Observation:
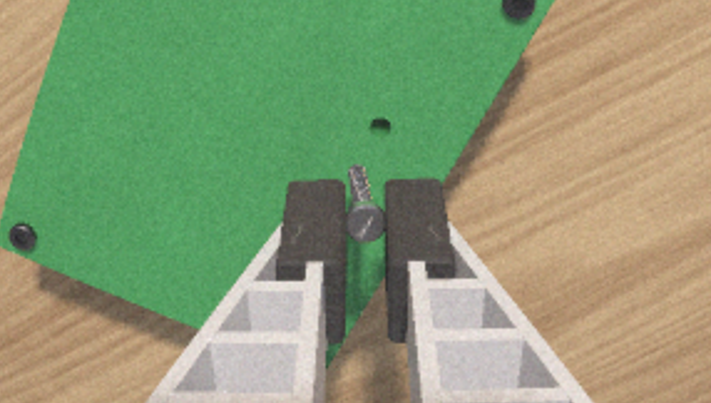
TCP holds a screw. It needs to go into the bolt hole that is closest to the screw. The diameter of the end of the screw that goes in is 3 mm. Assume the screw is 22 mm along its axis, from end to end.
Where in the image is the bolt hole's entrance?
(380, 127)
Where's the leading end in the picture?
(357, 172)
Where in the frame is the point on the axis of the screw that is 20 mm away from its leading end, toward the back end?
(364, 219)
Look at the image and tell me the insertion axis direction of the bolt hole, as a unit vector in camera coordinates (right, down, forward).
[0.00, -0.53, 0.85]
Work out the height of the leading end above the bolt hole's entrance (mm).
10 mm
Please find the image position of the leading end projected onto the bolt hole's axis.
(381, 152)
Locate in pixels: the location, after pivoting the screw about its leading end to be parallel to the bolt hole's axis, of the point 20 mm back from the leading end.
(357, 235)
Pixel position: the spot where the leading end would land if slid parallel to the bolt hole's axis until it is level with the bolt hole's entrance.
(357, 146)
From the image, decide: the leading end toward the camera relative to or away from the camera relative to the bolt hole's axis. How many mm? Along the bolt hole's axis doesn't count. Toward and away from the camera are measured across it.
away, 4 mm
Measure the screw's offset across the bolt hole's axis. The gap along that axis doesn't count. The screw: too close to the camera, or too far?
Too far
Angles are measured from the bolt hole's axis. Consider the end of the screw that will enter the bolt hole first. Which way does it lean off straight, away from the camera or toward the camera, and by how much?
Away from the camera, 8°
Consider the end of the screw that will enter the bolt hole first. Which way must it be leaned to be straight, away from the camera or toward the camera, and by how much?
Toward the camera, 8°
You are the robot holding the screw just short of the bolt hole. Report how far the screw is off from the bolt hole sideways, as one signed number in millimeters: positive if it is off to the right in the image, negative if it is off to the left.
-4 mm
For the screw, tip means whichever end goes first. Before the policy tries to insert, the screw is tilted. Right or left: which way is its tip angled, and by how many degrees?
Left, 3 degrees
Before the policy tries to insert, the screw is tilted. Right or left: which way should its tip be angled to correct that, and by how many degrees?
Right, 3 degrees
